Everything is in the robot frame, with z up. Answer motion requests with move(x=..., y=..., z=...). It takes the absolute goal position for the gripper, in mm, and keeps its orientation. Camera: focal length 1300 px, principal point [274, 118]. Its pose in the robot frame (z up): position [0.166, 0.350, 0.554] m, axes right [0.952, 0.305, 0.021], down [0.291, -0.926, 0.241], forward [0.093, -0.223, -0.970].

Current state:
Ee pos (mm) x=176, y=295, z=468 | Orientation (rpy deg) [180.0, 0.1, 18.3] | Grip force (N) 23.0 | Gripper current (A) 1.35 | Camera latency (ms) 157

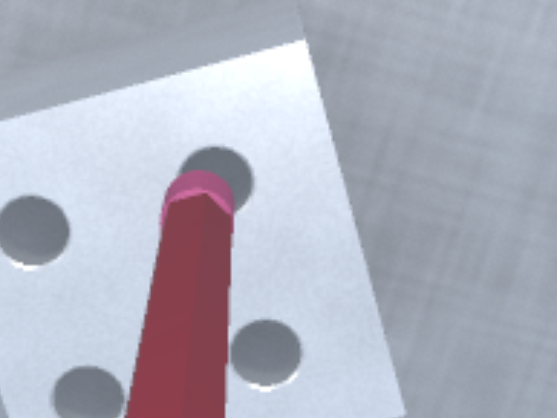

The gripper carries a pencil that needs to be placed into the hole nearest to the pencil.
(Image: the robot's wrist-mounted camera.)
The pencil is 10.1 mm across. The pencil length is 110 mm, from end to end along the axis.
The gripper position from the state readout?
x=176, y=295, z=468
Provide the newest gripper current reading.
1.35 A
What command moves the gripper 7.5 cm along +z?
move(x=176, y=295, z=543)
